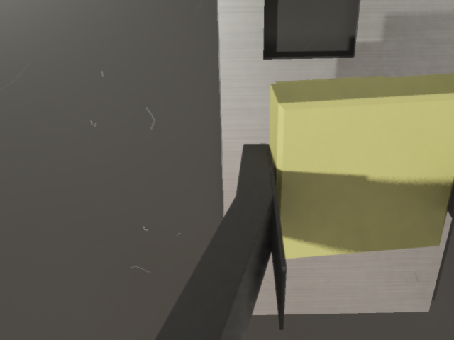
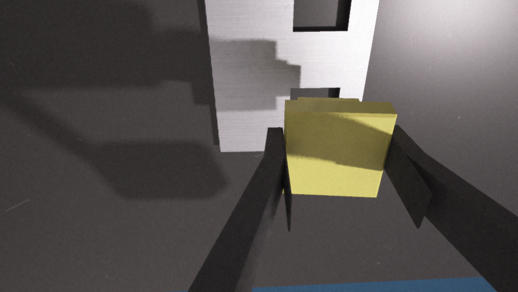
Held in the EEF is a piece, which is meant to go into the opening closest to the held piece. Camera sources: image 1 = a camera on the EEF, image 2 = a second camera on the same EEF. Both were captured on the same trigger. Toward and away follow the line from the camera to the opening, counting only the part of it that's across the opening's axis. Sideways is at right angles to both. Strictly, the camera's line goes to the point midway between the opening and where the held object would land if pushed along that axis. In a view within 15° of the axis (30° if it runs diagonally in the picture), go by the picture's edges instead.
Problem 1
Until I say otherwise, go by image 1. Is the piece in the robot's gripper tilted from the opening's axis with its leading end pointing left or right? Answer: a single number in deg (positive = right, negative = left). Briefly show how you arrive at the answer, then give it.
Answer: Leading end at [326, 110]
30 mm back along its center line: [360, 169]
If it were straight, that would be at [347, 171]
The difference has a component of 12.6 px right
At about 4.6 px/mm, that's 12.6 / 4.6 = 2.7 mm
Its back end leans asin(2.7 / 30) = 5° that way, so its leading end points left
So: -5
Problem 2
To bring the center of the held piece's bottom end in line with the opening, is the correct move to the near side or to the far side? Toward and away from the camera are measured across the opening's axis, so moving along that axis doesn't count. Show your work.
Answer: Image 1: leading end at [326, 110], opening at [310, 29]
Image 2: leading end at [326, 114], opening at [314, 102]
Let g be the gap along the axis, d the offset away from image 1's camera, and s the offset to the right in image 1
s ≈ -3.5 mm
In image 1 it looks 21.0 mm out along the axis: 0.35 g + 0.94 d + 0.03 s = 21.0
In image 2 it looks 7.4 mm out along the axis: 0.46 g - 0.89 d + 0.01 s = 7.4
Solving: g = 34.6 mm, d = 9.6 mm
So: near side
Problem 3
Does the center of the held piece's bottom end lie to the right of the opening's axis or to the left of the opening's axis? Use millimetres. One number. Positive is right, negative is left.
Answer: -3.5
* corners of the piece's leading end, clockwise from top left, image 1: [275, 81], [382, 75], [374, 136], [273, 143]
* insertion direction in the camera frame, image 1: [-0.01, -0.54, 0.84]
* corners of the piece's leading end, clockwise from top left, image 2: [297, 97], [358, 98], [353, 131], [295, 129]
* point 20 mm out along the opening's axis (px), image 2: [319, 118]
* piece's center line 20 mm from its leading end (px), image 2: [330, 136]
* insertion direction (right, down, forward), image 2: [-0.01, -0.54, 0.84]
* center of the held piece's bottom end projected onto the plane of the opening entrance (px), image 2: [314, 86]
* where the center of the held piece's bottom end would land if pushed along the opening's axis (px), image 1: [309, 61]
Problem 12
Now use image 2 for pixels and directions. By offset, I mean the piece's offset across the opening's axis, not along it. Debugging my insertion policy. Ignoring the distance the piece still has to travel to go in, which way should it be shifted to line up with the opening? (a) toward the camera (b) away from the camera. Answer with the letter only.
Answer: b
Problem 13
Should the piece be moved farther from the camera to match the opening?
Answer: Yes
